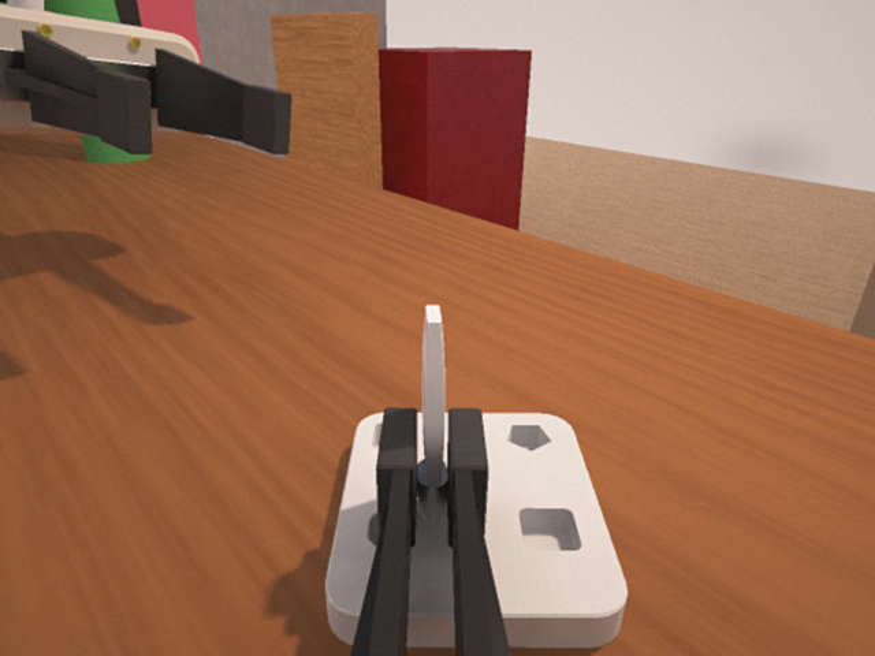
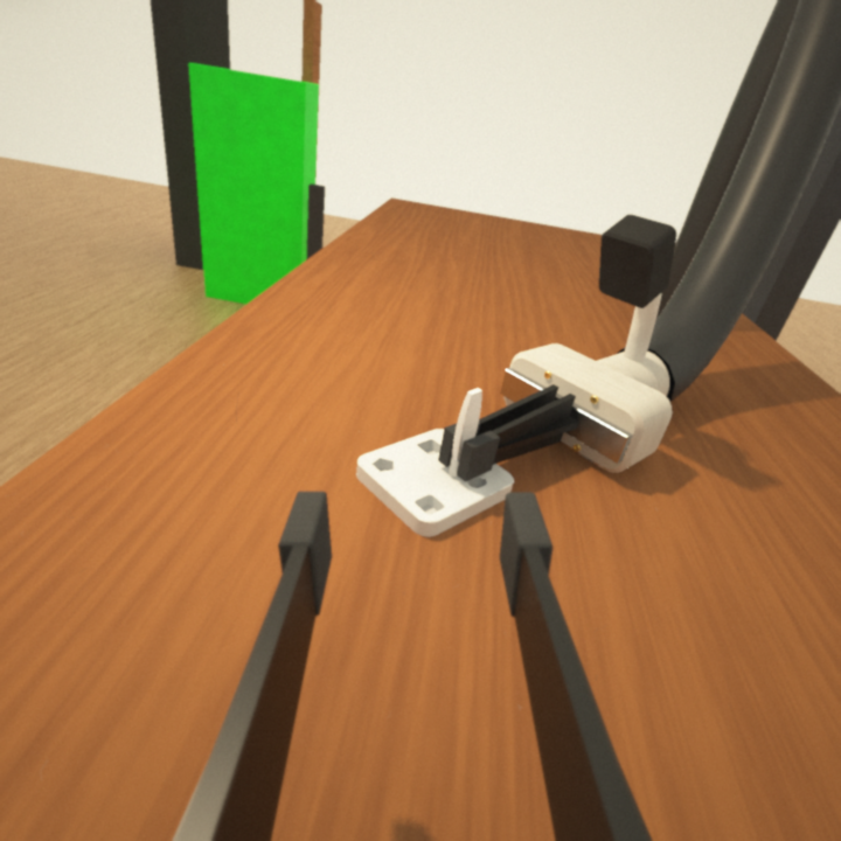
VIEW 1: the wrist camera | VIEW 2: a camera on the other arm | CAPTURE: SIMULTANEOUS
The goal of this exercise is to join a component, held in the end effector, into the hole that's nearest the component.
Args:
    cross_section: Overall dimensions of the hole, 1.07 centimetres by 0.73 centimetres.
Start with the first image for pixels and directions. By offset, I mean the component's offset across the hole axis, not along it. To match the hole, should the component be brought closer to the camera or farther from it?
Closer
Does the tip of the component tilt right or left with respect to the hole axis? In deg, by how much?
0°
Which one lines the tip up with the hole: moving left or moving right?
left
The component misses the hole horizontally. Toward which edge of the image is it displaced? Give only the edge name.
right
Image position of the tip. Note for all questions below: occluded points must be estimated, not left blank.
(432, 505)
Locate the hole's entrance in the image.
(385, 527)
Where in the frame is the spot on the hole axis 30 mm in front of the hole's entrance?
(381, 416)
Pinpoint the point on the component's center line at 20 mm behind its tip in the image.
(432, 434)
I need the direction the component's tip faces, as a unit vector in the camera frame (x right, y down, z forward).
[-0.01, 0.89, 0.45]
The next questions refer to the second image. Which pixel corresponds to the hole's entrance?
(477, 482)
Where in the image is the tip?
(456, 472)
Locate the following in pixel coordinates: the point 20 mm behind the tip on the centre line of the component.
(463, 440)
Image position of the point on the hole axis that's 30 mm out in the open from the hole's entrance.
(489, 434)
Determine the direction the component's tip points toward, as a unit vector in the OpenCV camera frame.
[-0.14, 0.85, 0.51]
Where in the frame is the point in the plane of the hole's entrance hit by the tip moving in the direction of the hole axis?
(456, 474)
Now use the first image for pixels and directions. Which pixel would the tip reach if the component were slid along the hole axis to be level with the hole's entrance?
(432, 510)
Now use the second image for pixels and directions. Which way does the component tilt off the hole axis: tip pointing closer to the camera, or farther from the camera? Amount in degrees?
0°
